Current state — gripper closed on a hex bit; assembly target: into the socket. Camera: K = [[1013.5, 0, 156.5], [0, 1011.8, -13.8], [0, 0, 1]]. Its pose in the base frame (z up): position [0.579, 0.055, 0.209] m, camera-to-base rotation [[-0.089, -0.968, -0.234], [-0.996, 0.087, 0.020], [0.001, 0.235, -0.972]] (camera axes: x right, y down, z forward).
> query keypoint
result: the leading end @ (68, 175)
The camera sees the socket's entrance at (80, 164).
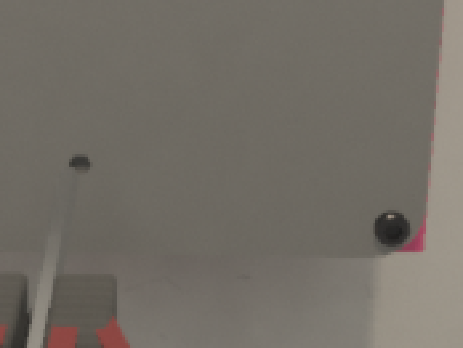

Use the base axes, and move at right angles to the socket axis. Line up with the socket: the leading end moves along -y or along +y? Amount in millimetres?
+y, 0.7 mm
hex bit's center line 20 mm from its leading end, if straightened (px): (54, 245)
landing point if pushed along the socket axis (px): (79, 122)
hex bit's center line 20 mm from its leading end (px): (52, 260)
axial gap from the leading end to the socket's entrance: 20.3 mm
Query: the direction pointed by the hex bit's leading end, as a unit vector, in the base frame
[0.10, -0.02, -0.99]
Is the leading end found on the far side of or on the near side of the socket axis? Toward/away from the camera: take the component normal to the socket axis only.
near side
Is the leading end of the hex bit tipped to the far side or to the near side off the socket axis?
near side
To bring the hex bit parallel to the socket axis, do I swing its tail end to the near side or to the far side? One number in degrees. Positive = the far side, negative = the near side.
-6
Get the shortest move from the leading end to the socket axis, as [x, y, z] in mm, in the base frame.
[-7.2, 0.7, 0.0]
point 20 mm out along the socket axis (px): (69, 222)
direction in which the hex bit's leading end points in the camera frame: [0.01, -0.33, 0.94]
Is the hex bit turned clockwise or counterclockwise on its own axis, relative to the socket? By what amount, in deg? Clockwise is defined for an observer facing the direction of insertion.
Can't tell exactly from this view: somewhere between 7 deg clockwise and 28 deg counterclockwise. A closer look or another angle would help.
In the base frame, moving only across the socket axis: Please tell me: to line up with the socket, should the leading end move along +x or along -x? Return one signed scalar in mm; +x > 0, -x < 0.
-7.2
